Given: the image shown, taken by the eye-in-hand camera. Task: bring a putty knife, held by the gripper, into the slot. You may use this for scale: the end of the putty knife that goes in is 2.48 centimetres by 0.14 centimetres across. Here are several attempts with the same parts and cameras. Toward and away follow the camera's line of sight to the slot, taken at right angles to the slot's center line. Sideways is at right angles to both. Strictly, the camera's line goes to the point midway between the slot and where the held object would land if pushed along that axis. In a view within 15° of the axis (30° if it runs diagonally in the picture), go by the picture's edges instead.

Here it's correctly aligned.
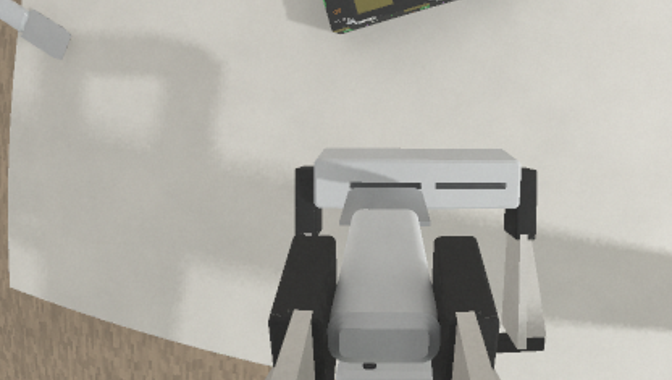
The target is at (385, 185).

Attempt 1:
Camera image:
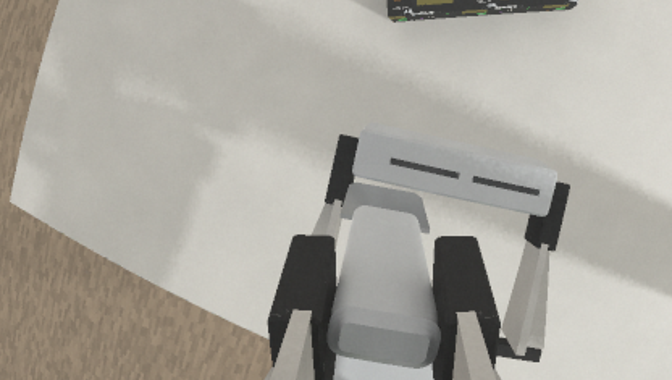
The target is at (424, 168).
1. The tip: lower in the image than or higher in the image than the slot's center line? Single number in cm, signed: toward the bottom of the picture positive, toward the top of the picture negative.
0.57

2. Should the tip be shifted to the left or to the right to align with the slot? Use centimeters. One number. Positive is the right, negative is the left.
1.40

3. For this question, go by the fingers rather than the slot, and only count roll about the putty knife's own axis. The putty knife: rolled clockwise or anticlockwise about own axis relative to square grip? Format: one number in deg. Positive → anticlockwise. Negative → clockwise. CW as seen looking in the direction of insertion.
-10.2

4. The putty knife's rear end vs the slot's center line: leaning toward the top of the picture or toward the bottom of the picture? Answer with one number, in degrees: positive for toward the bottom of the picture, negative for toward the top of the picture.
0.6

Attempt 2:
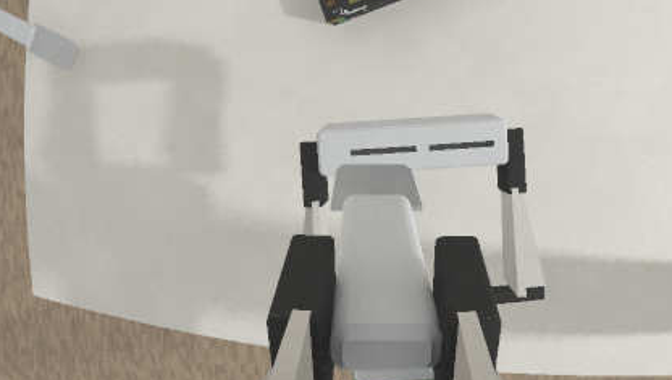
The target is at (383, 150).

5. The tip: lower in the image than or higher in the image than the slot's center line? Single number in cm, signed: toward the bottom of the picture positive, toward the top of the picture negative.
0.12

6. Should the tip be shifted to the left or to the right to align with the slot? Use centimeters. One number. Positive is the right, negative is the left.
0.32

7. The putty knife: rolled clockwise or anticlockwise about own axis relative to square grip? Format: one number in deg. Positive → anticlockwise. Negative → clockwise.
-0.1

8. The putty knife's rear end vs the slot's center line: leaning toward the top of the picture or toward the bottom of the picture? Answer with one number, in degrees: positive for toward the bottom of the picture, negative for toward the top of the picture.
5.0

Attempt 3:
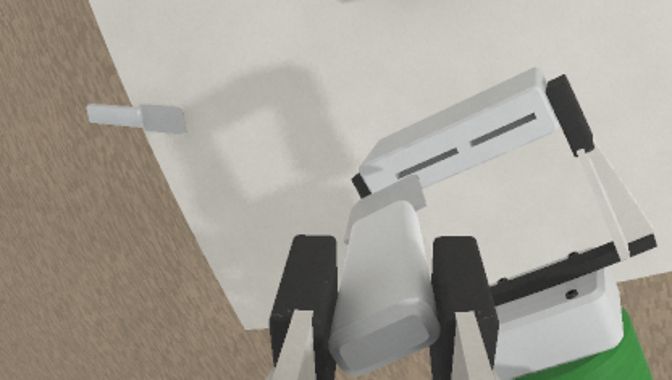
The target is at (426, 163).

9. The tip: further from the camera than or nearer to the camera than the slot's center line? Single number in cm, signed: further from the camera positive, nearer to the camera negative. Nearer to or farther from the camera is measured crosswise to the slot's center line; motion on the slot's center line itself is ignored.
0.91

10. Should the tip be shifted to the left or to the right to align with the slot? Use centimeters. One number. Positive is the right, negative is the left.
0.87

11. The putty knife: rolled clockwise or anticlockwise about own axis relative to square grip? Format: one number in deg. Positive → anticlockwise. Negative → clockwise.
27.4

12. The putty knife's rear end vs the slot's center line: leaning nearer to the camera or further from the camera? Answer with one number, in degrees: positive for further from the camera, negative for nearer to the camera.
-18.3

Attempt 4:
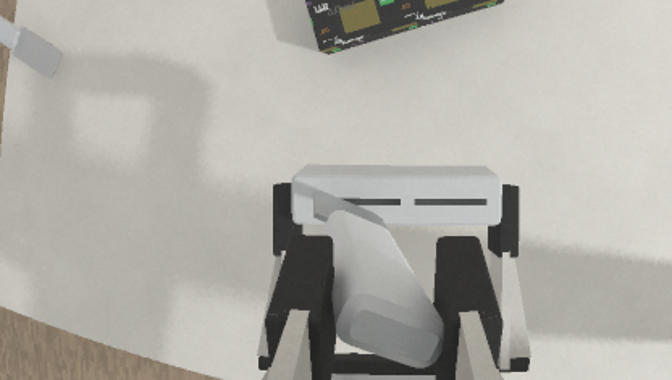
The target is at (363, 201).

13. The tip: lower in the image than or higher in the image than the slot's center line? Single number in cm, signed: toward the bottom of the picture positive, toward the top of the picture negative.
-0.02

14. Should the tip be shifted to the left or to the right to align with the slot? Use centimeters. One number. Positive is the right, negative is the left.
0.62

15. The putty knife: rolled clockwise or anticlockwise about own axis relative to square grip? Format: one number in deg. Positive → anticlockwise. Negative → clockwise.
-23.5

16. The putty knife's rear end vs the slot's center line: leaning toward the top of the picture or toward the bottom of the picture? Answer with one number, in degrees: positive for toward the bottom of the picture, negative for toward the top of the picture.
-0.2

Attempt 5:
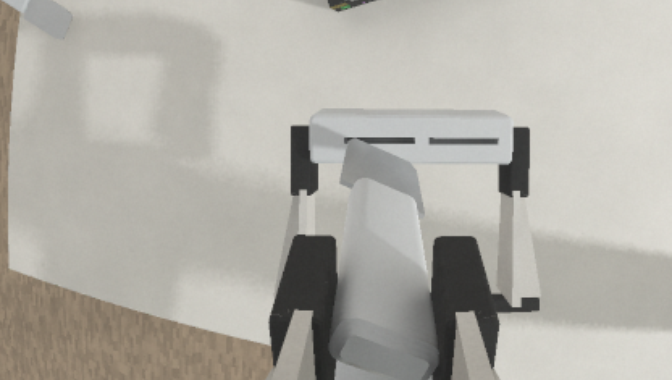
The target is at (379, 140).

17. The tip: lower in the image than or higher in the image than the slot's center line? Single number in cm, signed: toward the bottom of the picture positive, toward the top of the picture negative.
0.21

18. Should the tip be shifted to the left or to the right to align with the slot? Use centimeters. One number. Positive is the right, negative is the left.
-0.09

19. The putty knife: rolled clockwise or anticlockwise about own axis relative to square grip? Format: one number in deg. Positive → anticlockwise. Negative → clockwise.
-24.2

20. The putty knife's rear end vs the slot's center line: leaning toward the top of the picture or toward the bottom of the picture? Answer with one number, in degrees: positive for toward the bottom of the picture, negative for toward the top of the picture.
8.0

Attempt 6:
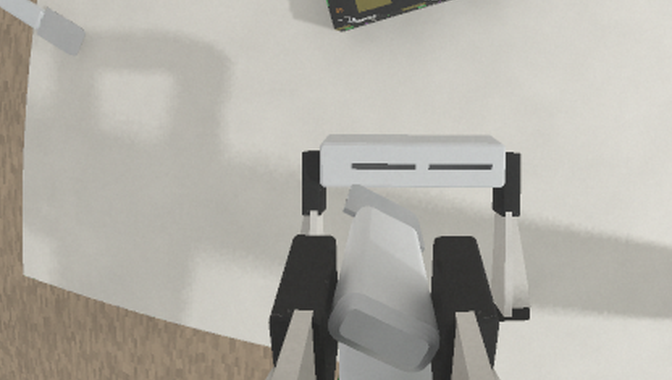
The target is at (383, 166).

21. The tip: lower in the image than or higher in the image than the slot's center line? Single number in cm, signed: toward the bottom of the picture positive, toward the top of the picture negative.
0.62

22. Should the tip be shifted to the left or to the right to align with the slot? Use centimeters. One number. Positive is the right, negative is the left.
-0.04

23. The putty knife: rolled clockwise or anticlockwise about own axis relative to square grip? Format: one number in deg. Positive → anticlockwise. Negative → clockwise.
-27.1

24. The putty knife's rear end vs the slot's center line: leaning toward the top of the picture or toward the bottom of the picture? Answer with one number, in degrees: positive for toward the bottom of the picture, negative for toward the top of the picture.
-2.2

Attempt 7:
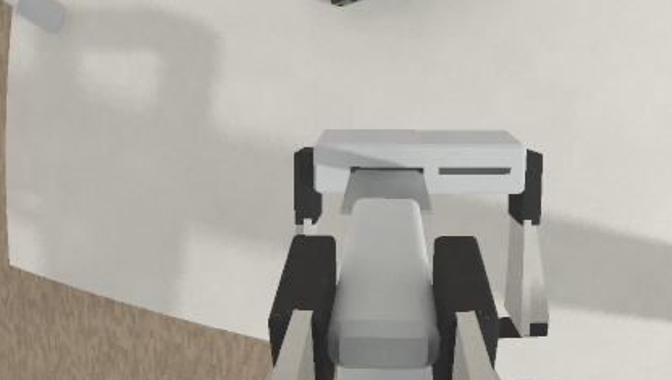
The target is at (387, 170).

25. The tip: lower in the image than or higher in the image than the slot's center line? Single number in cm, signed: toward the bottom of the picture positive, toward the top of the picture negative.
0.02

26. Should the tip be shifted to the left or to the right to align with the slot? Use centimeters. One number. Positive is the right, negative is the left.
0.01

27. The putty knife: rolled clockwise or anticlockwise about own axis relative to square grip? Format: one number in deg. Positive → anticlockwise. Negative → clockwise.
0.0

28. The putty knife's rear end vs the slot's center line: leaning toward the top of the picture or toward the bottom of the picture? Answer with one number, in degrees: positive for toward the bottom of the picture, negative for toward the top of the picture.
0.1
